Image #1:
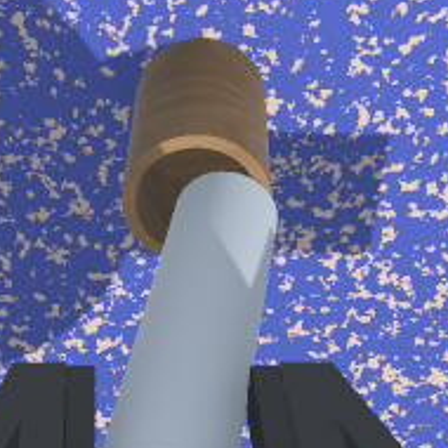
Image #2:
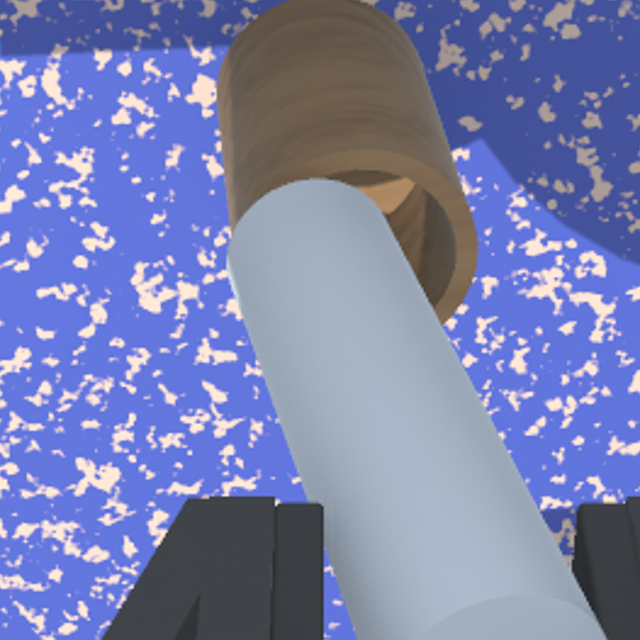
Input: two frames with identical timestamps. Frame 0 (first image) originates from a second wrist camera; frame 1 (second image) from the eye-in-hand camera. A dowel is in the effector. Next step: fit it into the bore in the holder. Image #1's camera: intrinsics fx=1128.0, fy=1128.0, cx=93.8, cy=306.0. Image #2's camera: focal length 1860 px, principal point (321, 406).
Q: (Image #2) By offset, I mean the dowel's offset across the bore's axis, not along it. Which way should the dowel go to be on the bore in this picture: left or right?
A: right

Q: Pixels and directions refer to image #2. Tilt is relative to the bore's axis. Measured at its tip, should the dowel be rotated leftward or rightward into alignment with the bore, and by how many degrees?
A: Rightward, 7°

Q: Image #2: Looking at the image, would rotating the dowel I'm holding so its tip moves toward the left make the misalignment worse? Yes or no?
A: Yes

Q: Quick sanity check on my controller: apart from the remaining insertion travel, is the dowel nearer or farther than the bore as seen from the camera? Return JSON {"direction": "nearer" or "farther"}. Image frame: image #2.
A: {"direction": "nearer"}

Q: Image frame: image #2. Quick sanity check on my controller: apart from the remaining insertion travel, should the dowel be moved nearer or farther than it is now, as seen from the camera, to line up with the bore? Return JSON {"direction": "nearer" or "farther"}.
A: {"direction": "farther"}

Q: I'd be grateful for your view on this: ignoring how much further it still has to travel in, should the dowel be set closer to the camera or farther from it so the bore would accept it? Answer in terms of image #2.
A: farther
